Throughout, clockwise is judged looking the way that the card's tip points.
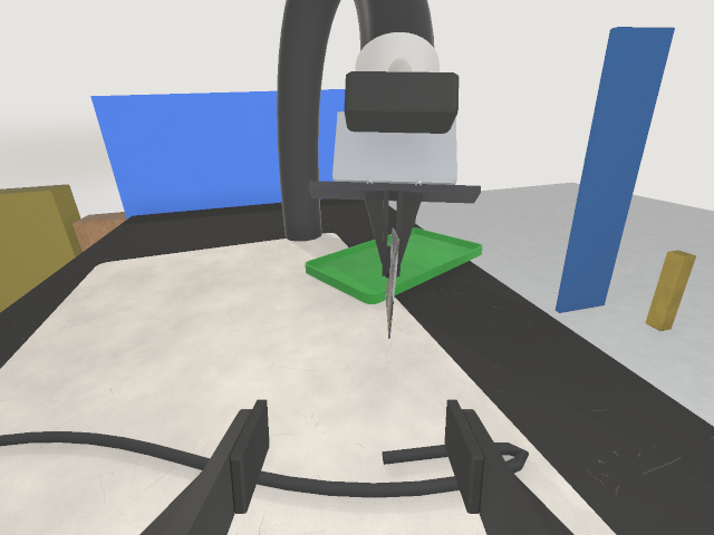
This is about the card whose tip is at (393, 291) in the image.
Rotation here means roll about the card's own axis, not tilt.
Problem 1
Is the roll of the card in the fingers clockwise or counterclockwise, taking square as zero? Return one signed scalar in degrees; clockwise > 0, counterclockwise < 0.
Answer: -2.5
